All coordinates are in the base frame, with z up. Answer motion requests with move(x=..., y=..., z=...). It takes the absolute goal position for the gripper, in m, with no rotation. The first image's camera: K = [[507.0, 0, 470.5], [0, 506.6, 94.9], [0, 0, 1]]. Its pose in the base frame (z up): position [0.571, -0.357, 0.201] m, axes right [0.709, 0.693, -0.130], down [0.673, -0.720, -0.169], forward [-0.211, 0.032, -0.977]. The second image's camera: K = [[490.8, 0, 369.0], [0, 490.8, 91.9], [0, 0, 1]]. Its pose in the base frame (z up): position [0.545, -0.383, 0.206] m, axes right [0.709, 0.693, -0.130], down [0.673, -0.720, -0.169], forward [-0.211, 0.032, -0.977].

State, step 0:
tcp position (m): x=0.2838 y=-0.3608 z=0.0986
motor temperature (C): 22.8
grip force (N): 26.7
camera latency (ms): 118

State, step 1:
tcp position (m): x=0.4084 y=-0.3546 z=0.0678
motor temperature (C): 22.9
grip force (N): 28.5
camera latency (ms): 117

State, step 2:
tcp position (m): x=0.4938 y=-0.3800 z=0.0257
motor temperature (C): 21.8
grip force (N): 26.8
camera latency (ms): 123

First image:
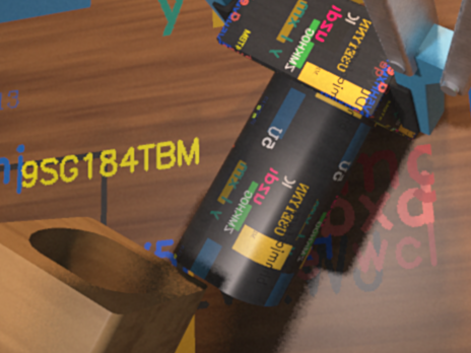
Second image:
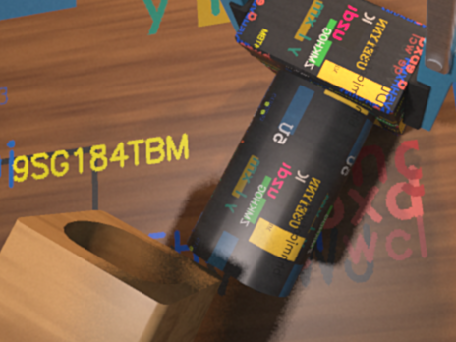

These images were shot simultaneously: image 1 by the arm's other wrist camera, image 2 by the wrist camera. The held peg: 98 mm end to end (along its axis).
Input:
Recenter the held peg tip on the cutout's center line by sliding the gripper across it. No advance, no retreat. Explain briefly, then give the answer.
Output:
Now at x=0.4938 y=-0.3800 z=0.0257
Move by x=-0.0255 y=-0.0090 z=0.0252
x: 0.4938 - 0.0255 = 0.4683
y: -0.3800 - 0.0090 = -0.3890
z: 0.0257 + 0.0252 = 0.0509
Answer: move(x=0.4683, y=-0.3890, z=0.0509)
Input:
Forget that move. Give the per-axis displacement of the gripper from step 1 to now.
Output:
x=0.0854 y=-0.0254 z=-0.0421
